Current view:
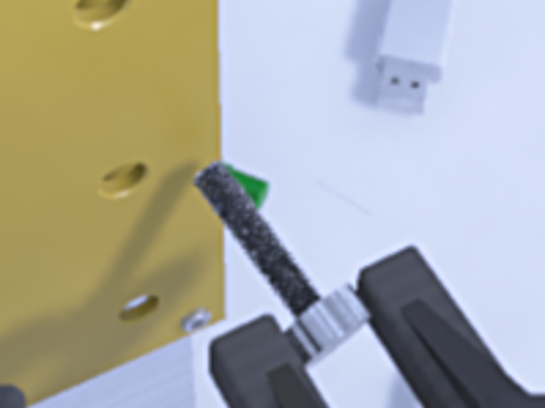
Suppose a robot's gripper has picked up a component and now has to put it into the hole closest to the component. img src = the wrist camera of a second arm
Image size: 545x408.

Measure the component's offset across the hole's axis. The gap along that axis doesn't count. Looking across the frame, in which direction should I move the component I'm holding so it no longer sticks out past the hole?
To the left.
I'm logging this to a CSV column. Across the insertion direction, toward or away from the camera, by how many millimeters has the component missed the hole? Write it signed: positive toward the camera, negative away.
-3
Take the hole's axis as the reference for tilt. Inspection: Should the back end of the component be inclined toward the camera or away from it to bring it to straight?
The back end should be inclined 17° toward the camera.
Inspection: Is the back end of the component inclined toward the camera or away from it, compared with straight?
The back end is inclined 17° away from the camera.
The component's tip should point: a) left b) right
b
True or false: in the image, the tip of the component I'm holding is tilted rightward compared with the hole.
False
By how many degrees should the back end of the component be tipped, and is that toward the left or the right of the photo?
9°, toward the left.
